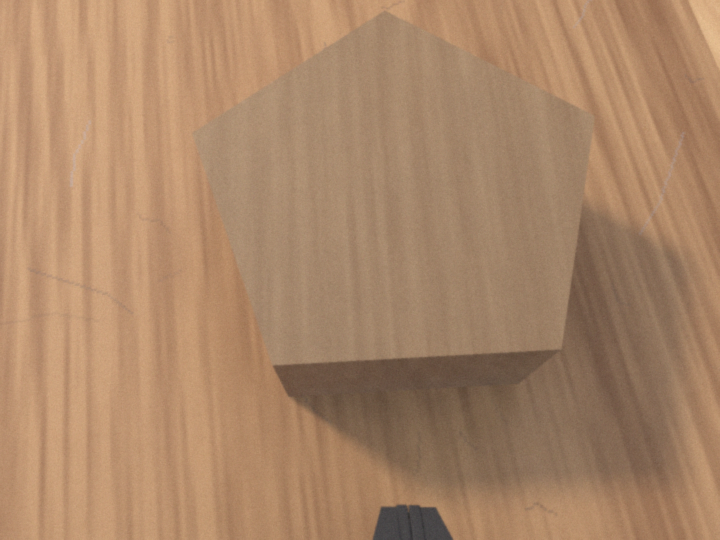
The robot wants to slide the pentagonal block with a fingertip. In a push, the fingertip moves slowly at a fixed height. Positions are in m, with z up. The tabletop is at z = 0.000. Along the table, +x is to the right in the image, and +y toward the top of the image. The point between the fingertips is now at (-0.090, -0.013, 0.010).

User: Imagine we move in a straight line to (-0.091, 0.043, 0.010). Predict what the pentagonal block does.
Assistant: It slides along with almost no turn.

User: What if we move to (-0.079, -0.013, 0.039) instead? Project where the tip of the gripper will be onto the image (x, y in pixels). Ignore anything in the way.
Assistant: (509, 535)
